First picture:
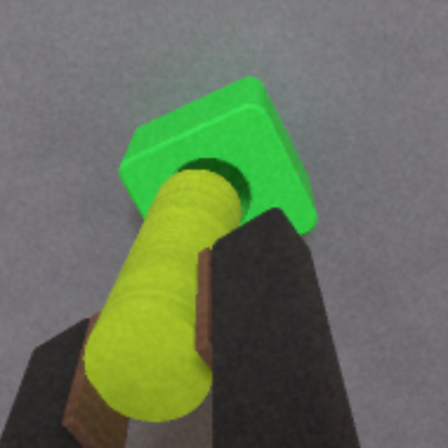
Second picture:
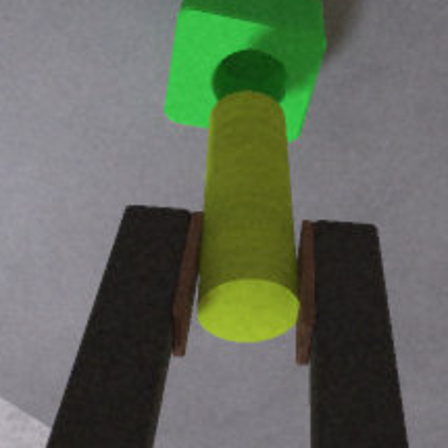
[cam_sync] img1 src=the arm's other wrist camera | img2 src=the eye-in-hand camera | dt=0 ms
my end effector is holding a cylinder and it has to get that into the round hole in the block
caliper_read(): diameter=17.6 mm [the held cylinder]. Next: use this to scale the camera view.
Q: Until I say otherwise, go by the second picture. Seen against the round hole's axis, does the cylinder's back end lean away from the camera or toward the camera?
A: Away
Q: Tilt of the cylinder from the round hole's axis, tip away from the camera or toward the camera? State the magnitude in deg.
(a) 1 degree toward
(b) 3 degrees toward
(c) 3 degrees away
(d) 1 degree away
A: b
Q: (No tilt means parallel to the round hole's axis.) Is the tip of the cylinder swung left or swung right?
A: It's swung left.
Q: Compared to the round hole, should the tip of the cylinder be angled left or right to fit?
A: Right.
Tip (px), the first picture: [197, 210]
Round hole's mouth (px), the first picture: [208, 199]
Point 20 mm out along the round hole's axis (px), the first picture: [204, 242]
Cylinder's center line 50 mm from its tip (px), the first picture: [150, 357]
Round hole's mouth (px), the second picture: [250, 84]
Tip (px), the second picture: [247, 122]
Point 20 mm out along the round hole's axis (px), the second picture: [247, 132]
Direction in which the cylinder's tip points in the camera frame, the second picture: [-0.07, -0.64, 0.77]
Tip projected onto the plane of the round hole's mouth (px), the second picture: [249, 95]
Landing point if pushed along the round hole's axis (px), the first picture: [200, 187]
